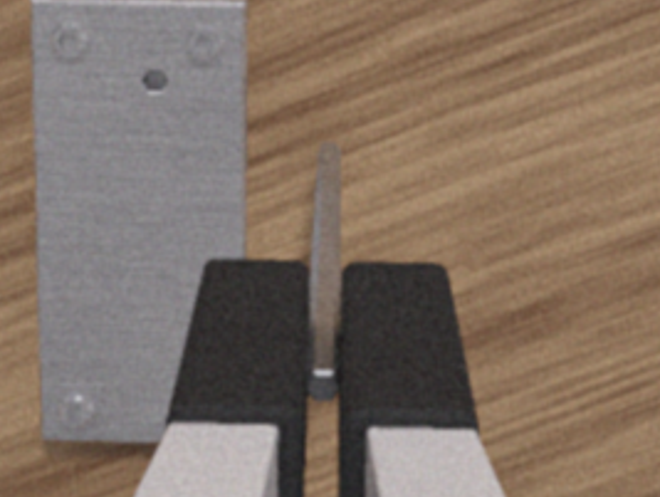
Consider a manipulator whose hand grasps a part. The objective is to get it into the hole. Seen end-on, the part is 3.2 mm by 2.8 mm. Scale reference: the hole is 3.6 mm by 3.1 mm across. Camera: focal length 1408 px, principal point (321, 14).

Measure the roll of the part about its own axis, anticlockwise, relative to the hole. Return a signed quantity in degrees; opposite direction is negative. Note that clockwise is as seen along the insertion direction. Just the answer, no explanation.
0

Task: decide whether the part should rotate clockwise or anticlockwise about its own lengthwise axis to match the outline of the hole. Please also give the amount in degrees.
0°

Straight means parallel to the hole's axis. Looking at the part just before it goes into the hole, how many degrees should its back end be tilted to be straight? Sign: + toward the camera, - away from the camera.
-2°

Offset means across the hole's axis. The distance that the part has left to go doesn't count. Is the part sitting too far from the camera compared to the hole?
Yes

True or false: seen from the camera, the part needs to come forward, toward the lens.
True
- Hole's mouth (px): (154, 81)
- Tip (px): (329, 151)
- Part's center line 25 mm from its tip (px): (328, 208)
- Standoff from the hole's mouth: 0.2 mm
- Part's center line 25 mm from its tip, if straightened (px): (328, 214)
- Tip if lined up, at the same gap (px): (154, 81)
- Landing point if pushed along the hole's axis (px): (329, 151)
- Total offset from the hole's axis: 26.0 mm
